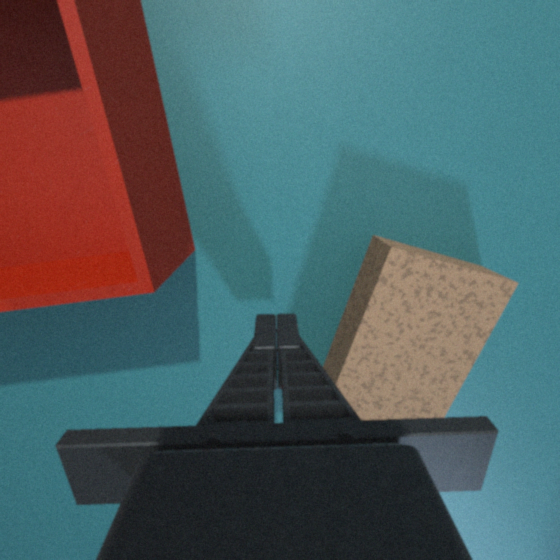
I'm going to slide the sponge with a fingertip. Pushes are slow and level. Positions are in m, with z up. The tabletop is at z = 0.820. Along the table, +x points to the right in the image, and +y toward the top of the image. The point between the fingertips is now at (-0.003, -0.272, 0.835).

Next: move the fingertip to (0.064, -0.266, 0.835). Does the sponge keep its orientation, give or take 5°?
No
